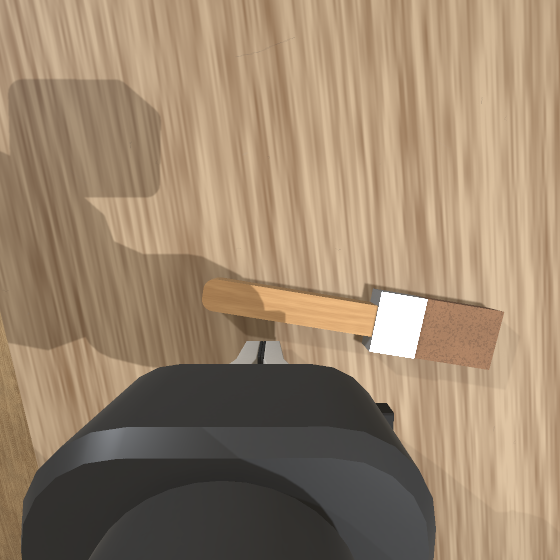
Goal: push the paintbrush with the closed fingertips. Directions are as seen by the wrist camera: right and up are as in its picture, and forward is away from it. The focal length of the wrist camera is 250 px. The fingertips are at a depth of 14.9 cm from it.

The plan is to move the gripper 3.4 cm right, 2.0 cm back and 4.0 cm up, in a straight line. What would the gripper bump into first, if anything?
The paintbrush

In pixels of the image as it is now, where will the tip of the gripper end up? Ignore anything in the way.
(326, 283)

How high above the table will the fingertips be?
2.1 cm

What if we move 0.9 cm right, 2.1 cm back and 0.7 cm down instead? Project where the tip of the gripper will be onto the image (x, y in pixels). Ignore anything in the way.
(277, 375)
